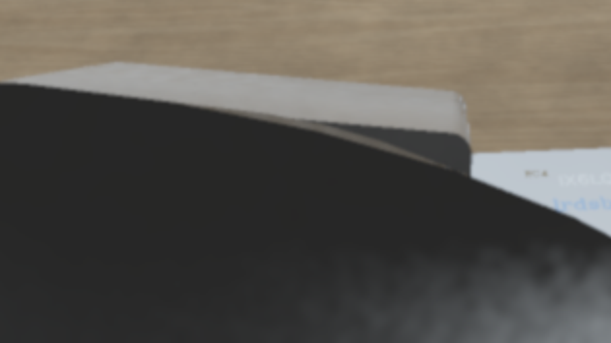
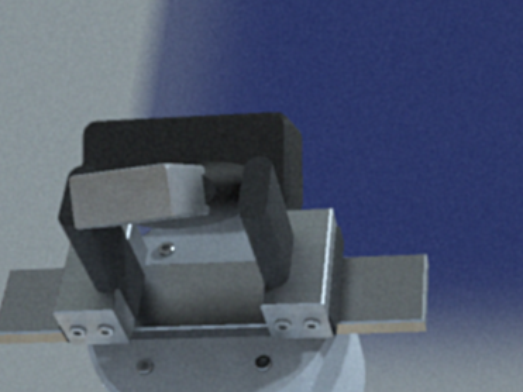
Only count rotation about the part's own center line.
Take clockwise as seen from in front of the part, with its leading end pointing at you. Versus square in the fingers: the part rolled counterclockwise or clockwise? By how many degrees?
5 deg counterclockwise
